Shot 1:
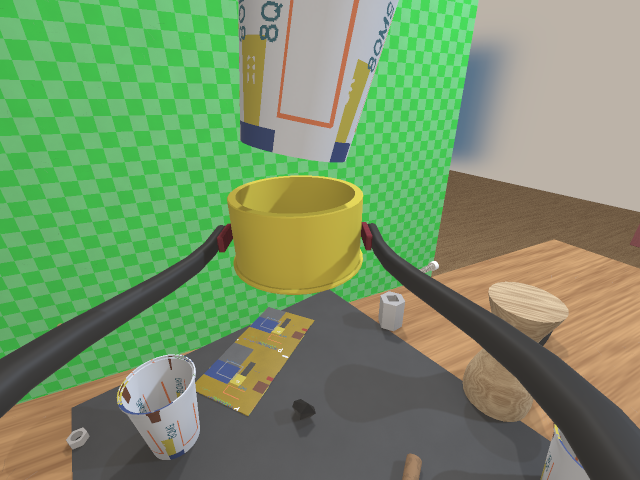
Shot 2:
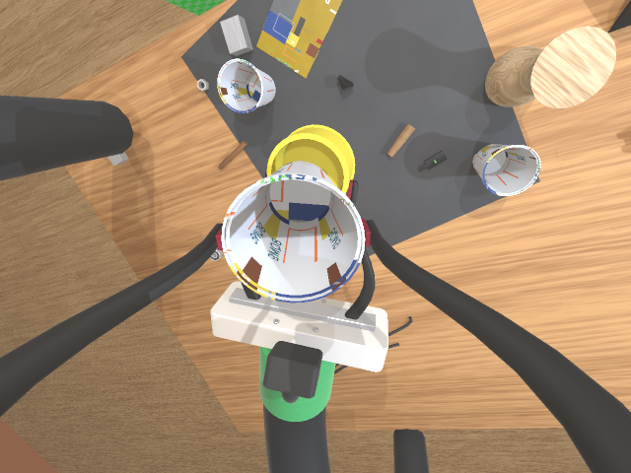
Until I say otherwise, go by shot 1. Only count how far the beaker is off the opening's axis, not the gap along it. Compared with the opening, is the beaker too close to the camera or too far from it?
Too close
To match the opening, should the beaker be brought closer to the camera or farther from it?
Farther
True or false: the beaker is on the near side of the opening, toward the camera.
True
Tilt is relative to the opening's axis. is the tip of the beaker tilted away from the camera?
no
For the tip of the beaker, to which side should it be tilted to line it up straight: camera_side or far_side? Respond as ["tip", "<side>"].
["tip", "far_side"]
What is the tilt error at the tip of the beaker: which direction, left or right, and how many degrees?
Left, 12°
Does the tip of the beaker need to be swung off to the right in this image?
Yes.
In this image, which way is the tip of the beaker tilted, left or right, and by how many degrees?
Left, 12 degrees
